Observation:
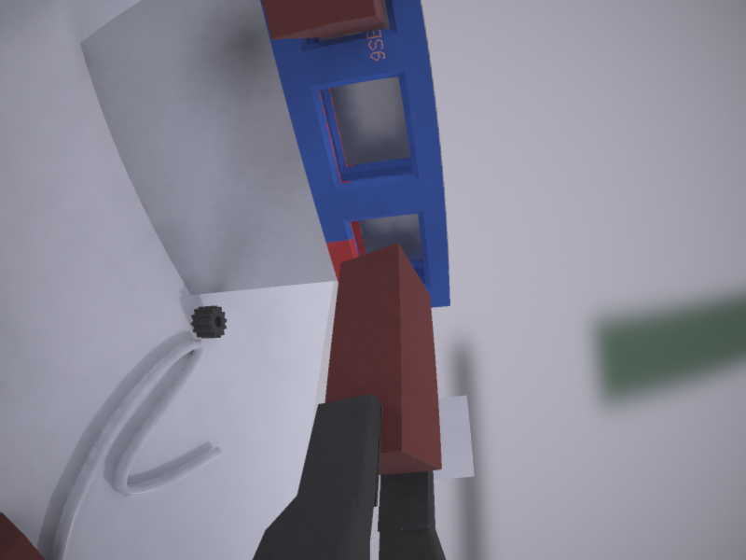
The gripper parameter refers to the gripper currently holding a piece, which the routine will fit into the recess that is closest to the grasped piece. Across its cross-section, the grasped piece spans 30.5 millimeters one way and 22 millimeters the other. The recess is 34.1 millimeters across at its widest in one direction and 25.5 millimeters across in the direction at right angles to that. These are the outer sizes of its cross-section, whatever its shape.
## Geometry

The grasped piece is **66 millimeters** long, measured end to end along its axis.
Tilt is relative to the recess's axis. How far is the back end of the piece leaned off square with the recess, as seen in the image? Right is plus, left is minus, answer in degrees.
2°

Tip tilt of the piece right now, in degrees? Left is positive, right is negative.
+2°

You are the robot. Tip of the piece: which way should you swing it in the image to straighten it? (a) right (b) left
a

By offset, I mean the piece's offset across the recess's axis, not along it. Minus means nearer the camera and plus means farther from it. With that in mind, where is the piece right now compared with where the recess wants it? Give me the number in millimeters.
+1 mm

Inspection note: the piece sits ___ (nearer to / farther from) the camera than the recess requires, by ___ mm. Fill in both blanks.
Farther from, 1 mm

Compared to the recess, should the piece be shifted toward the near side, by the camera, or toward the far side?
Toward the near side, 1 mm.

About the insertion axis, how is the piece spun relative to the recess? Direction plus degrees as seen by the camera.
CCW 17°

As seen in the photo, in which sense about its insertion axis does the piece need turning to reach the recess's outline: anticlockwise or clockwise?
clockwise

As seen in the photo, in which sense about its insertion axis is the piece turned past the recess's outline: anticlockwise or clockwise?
anticlockwise

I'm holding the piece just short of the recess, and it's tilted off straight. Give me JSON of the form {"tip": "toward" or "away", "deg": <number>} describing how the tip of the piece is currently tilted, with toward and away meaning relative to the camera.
{"tip": "toward", "deg": 9}
